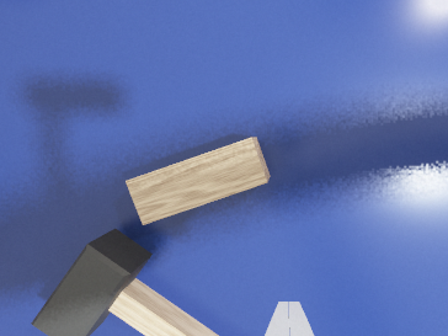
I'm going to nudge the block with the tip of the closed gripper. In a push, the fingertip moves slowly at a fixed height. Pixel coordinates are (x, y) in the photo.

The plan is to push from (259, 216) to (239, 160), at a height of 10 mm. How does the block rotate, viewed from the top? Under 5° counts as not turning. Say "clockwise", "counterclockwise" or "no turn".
counterclockwise
